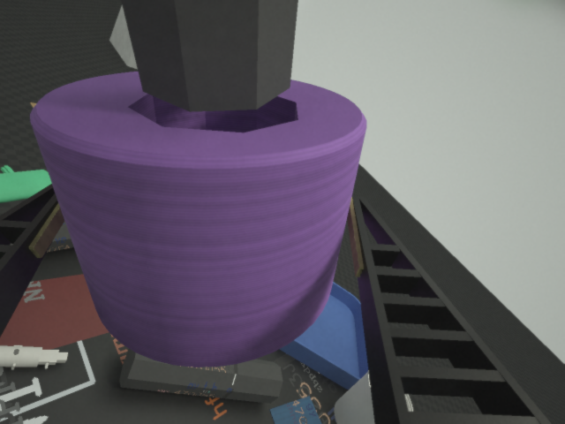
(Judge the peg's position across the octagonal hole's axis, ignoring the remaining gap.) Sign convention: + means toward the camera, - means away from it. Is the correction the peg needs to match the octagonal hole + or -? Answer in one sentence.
The correction is +.
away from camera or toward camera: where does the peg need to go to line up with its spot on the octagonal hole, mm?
toward camera, 2.7 mm
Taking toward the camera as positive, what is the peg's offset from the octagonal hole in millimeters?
-2.7 mm
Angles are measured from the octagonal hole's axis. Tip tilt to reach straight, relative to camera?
12° toward the camera.
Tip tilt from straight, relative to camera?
12° away from the camera.
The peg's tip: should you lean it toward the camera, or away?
toward
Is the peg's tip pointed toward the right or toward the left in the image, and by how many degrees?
Toward the right, 2°
